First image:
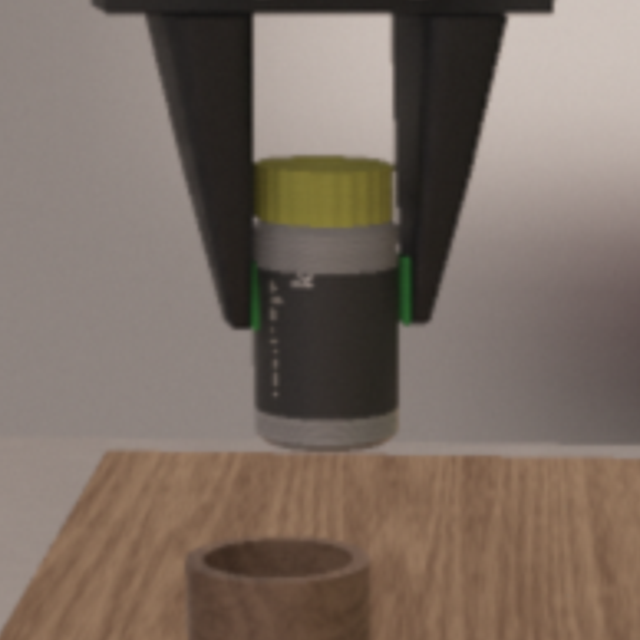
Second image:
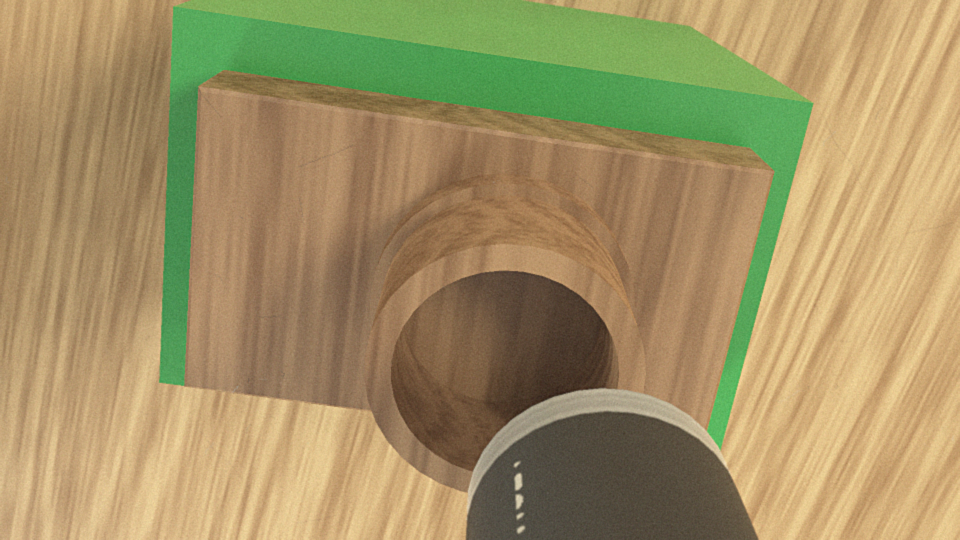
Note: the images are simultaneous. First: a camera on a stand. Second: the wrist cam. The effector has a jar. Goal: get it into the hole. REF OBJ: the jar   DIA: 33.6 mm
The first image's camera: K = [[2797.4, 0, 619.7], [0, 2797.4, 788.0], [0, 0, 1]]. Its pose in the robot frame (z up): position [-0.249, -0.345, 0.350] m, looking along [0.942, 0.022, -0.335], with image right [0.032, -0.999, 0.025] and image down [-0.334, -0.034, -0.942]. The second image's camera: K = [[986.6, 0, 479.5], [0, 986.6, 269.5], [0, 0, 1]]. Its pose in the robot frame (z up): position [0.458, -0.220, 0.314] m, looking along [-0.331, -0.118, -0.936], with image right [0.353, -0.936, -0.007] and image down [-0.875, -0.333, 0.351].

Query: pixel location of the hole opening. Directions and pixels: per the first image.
[278, 558]

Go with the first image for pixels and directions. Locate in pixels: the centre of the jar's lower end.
[326, 437]

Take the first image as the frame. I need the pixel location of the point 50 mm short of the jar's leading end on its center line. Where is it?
[324, 223]

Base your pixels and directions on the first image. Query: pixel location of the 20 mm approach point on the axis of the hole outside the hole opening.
[276, 476]

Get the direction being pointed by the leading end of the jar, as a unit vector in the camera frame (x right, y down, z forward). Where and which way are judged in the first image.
[-0.02, 0.94, 0.34]

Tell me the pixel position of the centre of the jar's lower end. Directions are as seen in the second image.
[597, 497]

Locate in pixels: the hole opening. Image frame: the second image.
[504, 377]

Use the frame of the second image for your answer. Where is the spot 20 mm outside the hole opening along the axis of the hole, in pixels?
[507, 443]

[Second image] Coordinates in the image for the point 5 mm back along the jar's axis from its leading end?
[601, 520]

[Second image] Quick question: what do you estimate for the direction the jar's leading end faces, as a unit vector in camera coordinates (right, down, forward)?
[0.01, -0.35, 0.94]

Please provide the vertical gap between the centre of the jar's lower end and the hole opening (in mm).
29.1 mm

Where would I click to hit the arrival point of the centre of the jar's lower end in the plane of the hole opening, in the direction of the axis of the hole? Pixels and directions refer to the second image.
[578, 392]

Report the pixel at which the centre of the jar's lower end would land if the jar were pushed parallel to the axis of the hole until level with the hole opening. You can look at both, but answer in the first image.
[328, 558]

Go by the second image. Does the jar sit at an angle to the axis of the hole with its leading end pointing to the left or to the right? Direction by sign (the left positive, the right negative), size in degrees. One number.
0
